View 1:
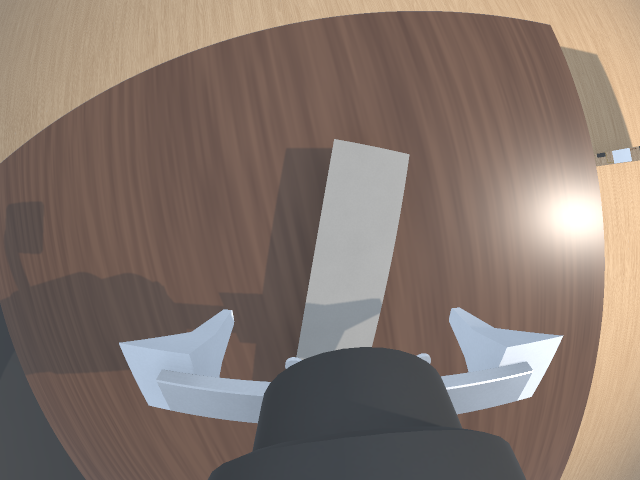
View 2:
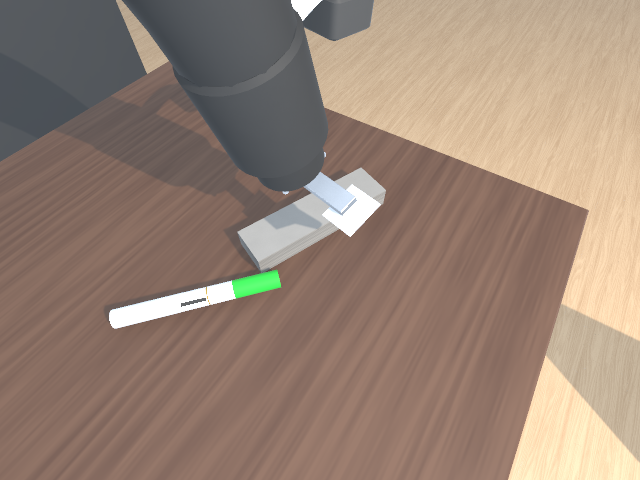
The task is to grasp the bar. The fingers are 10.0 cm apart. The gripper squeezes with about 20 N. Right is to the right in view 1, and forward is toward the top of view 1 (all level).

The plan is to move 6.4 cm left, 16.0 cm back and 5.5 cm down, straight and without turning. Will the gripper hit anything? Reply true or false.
true

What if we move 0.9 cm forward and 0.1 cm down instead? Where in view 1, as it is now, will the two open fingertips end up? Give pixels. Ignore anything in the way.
(232, 297) and (450, 295)

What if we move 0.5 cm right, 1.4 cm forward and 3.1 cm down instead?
(256, 272) and (437, 271)
